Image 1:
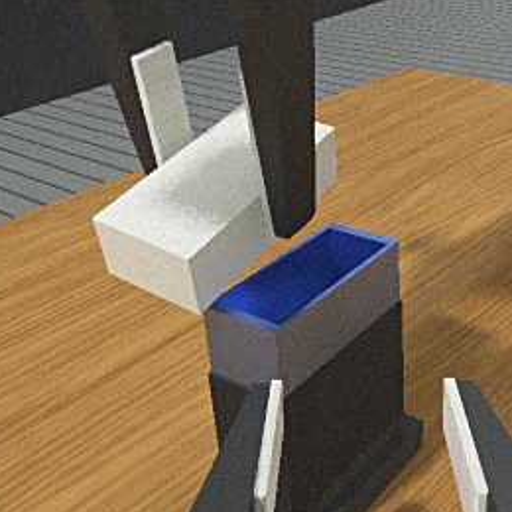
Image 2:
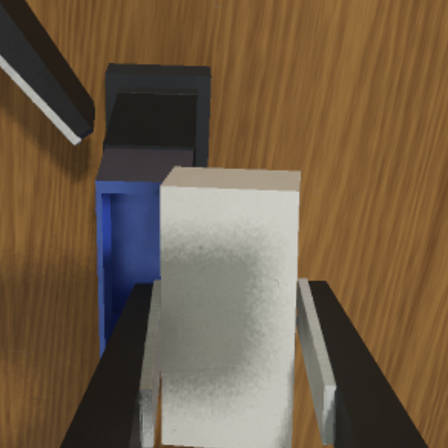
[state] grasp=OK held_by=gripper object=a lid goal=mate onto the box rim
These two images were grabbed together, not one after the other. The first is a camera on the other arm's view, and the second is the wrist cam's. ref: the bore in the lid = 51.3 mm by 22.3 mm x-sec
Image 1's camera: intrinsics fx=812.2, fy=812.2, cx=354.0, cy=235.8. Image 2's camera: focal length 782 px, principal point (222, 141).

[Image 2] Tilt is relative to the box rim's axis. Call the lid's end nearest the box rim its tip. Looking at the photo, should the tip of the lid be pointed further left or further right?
It should be pointed further left.

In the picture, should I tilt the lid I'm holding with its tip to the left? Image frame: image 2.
Yes

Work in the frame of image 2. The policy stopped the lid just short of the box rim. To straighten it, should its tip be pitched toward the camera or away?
Its tip should be pitched toward the camera.

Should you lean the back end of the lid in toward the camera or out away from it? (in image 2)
away

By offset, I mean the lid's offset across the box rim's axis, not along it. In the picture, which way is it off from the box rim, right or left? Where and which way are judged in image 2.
right

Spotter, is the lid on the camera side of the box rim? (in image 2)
Yes

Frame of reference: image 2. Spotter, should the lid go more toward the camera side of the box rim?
No

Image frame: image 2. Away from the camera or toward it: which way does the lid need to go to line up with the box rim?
away

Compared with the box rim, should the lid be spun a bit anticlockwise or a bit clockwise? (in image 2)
clockwise

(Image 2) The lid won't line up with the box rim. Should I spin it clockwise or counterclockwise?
Spin it 2.4° clockwise.

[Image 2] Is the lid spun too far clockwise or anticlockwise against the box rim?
anticlockwise
